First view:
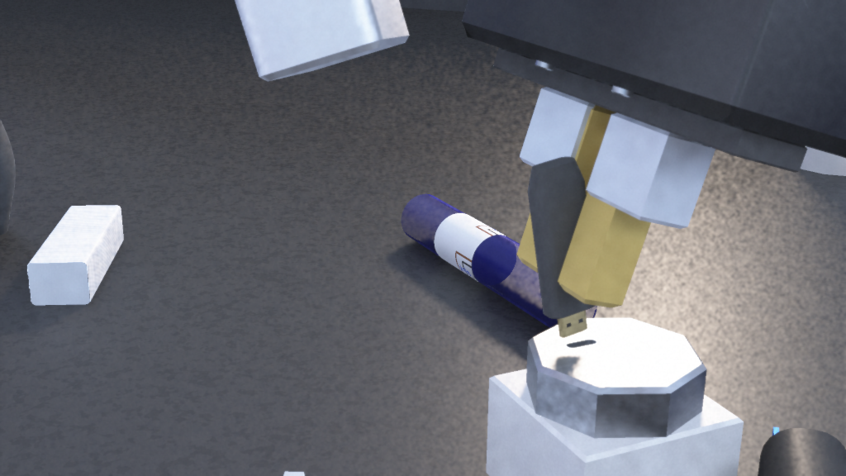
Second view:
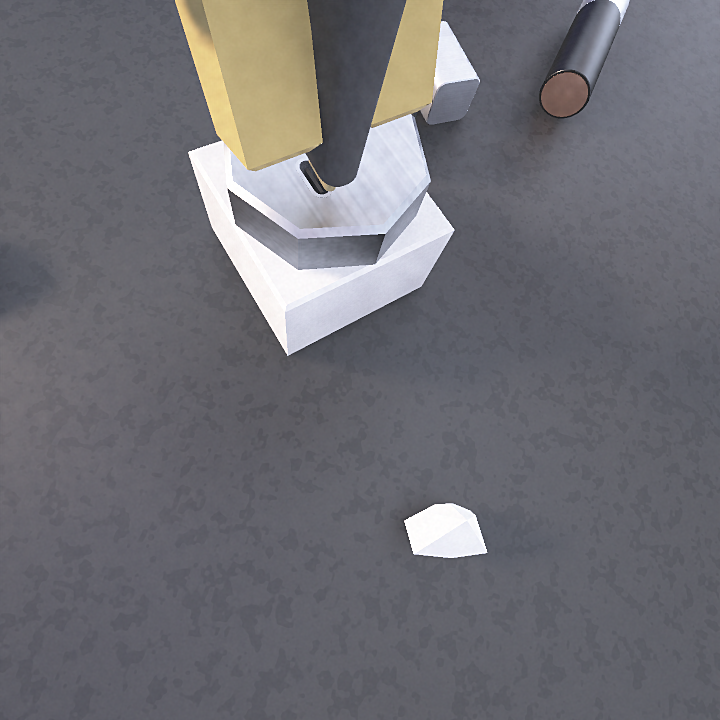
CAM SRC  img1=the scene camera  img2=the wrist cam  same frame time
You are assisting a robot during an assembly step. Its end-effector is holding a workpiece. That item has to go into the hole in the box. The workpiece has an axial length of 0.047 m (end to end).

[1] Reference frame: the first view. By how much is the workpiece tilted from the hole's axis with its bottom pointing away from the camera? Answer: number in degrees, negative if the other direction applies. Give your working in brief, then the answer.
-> If it were straight, the workpiece would be seen about 66° from end-on
It's seen about 64° from end-on
Its back end leans 66 - 64 = 2° towards the camera, so its bottom points away from the camera
Answer: 2

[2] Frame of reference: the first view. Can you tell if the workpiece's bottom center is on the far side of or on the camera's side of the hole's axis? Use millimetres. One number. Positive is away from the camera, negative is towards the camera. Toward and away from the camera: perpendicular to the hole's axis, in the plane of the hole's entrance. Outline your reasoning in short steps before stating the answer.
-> The first view: bottom at [573, 332], hole at [581, 343]
The second view: bottom at [322, 173], hole at [314, 177]
Let g be the gap along the axis, d the offset away from the first view's camera, and s the offset to the right in the first view
s ≈ -2.2 mm
In the first view it looks 2.7 mm out along the axis: 0.91 g + 0.42 d = 2.7
In the second view it looks 1.5 mm across the axis (right is positive): -1.0 d + 0.03 s = 1.5
Solving: g = 3.7 mm, d = -1.6 mm
Answer: -1.6
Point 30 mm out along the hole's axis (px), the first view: [588, 236]
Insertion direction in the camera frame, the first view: [-0.01, 0.94, 0.34]
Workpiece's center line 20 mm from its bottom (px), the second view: [333, 95]
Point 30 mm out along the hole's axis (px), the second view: [322, 20]
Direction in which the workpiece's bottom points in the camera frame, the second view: [-0.17, 0.15, 0.97]
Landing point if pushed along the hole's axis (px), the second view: [321, 187]
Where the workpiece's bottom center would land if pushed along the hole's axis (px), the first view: [572, 345]
